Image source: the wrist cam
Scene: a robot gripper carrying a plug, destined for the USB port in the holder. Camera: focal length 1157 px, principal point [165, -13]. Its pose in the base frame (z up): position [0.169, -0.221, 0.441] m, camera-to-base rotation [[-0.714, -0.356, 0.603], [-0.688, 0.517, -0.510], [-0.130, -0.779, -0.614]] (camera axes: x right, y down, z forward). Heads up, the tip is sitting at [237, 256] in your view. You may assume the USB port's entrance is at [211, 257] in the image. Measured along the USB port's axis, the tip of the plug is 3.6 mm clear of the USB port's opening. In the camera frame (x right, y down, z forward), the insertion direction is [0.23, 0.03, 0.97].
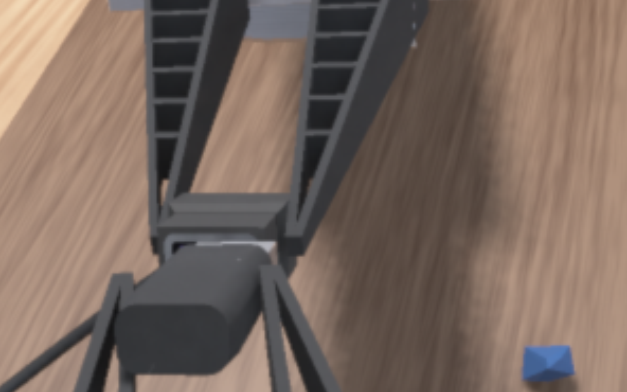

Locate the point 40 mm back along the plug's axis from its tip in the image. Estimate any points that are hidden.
[181, 327]
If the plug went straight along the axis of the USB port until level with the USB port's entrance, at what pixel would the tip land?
[241, 252]
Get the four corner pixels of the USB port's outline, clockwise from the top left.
[171, 241], [250, 242], [252, 273], [172, 272]
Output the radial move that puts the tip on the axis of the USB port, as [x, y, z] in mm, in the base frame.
[3.4, 3.1, -0.9]
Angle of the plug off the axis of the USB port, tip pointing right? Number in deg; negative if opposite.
0
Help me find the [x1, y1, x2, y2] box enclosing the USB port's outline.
[171, 241, 252, 273]
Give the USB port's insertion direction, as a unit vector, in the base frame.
[0.41, -0.64, -0.65]
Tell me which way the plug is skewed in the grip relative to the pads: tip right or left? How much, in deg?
Right, 12°
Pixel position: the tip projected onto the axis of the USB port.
[206, 262]
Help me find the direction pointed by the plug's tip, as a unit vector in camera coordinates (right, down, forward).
[0.22, 0.03, 0.98]
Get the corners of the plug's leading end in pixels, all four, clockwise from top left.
[196, 242], [276, 241], [278, 271], [198, 272]
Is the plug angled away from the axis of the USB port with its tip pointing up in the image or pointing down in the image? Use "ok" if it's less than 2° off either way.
ok
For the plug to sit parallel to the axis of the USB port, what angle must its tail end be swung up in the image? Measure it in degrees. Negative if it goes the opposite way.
0
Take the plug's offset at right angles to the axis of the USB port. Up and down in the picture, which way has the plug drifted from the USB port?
Up
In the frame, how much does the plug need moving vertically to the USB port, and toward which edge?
1.0 mm, toward the bottom edge
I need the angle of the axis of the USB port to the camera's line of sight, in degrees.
16°
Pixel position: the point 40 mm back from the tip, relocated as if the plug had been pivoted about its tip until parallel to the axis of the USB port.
[178, 325]
